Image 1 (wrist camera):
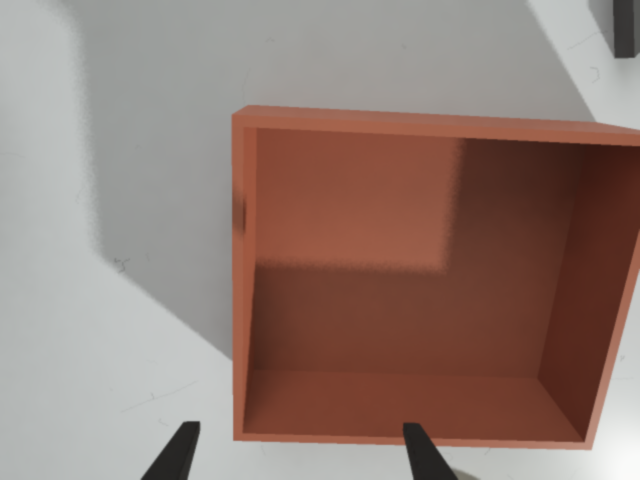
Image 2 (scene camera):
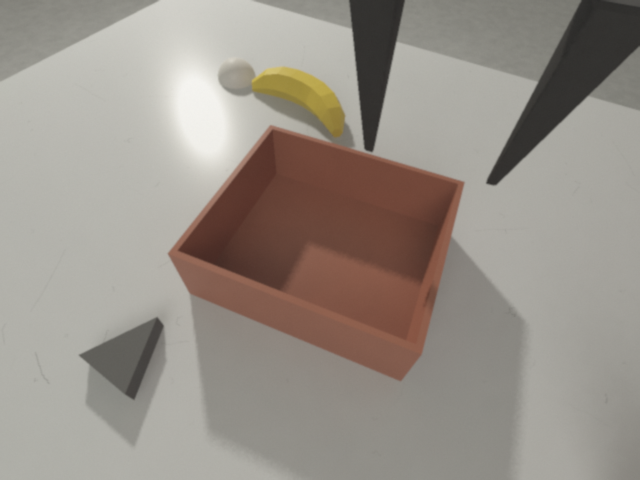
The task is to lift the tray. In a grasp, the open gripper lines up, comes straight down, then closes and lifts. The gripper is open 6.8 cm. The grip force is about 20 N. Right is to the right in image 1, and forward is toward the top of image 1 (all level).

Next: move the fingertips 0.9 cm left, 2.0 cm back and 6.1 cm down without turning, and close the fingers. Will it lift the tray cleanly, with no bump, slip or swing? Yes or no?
Yes
